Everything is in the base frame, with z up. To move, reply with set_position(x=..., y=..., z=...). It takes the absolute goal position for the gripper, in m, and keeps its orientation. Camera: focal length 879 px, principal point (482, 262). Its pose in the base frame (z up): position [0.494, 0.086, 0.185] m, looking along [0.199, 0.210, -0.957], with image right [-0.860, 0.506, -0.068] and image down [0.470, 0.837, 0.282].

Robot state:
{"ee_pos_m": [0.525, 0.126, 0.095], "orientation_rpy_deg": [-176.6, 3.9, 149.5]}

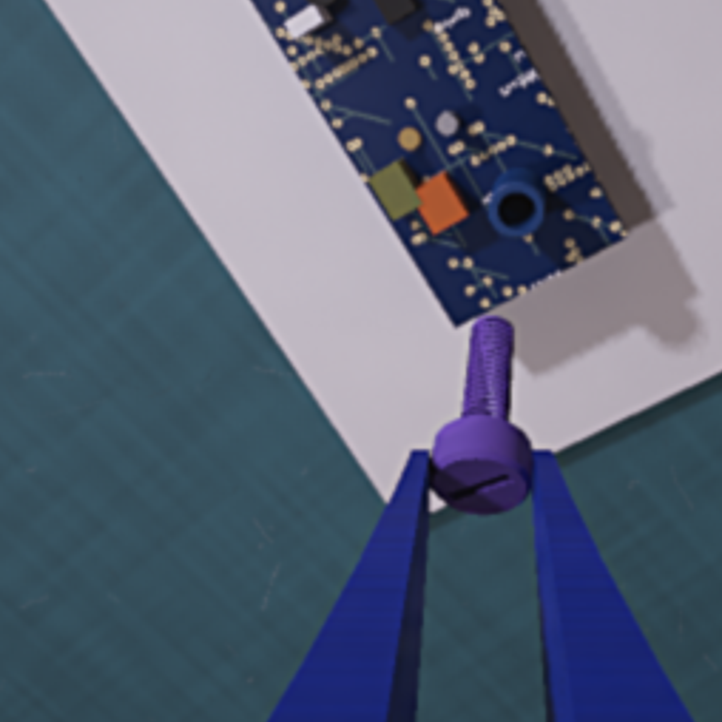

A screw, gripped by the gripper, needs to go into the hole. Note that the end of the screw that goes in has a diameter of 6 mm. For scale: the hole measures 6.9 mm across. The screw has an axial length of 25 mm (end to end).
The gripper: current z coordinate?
0.095
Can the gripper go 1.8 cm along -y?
set_position(x=0.525, y=0.108, z=0.095)
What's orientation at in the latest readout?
[-176.6, 3.9, 149.5]
